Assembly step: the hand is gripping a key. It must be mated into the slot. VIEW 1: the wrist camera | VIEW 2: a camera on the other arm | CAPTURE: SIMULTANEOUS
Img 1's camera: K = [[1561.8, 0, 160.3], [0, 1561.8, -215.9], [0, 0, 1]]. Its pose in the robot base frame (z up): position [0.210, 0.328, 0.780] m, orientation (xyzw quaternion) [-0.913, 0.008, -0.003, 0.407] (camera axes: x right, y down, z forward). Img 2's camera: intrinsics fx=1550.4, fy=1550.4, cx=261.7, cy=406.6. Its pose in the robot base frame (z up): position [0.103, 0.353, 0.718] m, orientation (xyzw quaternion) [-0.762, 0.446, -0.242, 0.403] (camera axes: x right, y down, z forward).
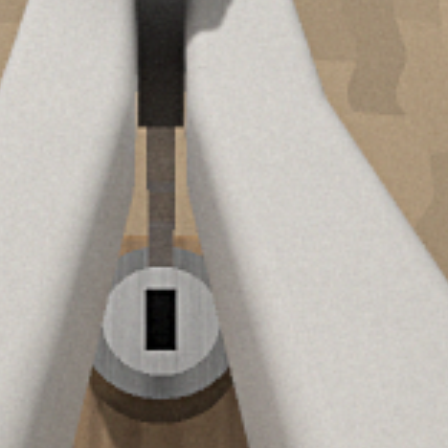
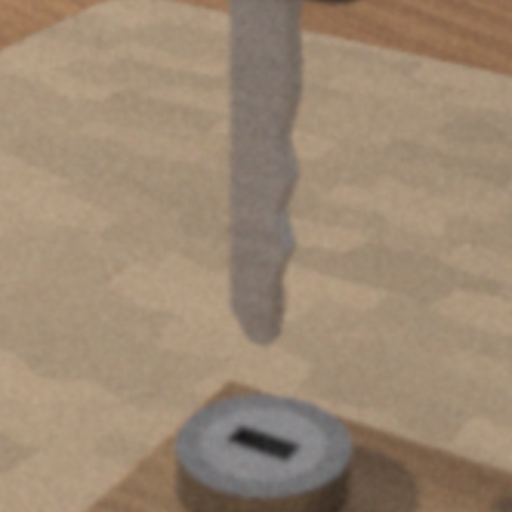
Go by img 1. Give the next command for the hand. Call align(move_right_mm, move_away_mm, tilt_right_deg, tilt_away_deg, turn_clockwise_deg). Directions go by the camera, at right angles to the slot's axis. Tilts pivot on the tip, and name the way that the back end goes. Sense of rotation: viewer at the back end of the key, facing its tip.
align(0.0, 0.1, 0, 0, 0)
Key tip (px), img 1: (161, 258)
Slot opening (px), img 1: (161, 319)
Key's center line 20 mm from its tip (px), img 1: (160, 137)
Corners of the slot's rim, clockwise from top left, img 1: (145, 289), (176, 289), (176, 350), (145, 350)
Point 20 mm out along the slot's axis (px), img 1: (161, 211)
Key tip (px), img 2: (265, 338)
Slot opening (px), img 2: (263, 443)
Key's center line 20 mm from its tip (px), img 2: (268, 138)
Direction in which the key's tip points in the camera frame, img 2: [-0.01, 0.83, 0.56]
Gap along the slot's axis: 12 mm
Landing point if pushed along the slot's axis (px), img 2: (264, 443)
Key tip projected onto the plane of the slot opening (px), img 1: (161, 320)
